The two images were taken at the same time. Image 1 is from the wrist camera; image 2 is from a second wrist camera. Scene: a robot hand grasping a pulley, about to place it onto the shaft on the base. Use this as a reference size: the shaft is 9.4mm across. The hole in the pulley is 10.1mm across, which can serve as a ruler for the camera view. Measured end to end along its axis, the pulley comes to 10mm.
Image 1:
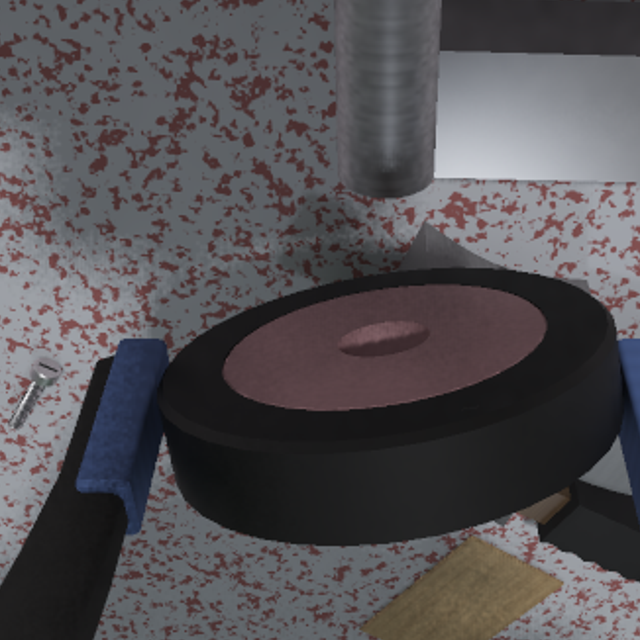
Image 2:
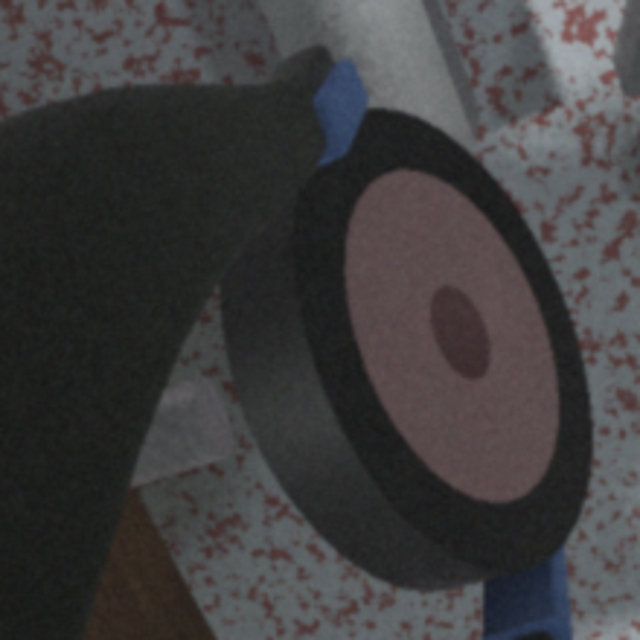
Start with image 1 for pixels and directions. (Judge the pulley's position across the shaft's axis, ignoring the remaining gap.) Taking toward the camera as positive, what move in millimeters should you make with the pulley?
-1 mm

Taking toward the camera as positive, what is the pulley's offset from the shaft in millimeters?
1 mm

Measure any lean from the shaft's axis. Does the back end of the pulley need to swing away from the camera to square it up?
Yes

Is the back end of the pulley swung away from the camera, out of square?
No

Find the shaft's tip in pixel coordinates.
(385, 173)

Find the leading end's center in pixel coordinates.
(383, 338)

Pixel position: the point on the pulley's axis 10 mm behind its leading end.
(396, 421)

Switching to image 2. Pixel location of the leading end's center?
(384, 362)

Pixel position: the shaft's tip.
(212, 417)

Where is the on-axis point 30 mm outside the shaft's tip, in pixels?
(470, 330)

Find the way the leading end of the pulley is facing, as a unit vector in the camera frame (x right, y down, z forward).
[-0.78, 0.40, 0.49]

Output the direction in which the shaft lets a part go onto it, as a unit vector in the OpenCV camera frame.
[-0.92, 0.35, 0.16]

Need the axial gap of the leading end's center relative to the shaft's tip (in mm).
20

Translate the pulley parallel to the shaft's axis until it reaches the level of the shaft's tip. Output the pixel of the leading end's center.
(211, 420)

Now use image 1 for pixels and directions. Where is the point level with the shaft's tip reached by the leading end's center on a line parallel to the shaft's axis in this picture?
(385, 176)
